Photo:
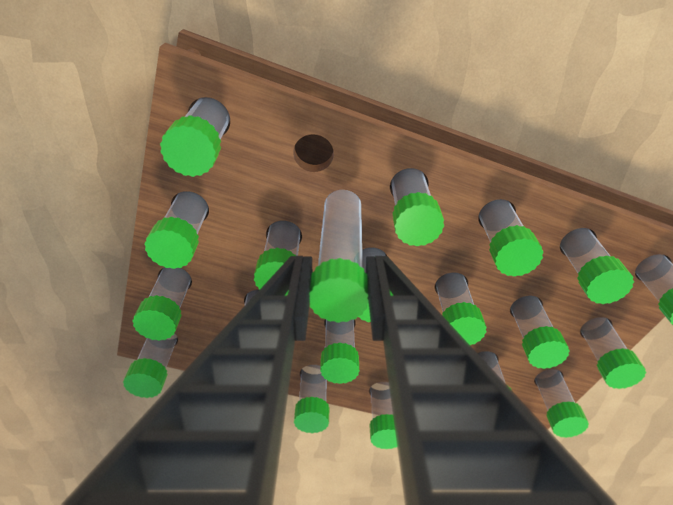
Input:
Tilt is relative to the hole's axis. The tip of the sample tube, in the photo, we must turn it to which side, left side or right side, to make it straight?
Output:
left

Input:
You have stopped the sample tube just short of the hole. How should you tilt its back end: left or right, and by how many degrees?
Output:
Right, 2°

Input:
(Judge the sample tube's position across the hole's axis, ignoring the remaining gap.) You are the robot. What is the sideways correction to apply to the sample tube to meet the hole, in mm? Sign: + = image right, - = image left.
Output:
-10 mm

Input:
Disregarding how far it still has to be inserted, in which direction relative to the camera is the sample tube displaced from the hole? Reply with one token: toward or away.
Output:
away

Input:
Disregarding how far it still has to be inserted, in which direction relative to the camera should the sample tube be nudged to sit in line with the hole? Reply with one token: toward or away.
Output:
toward
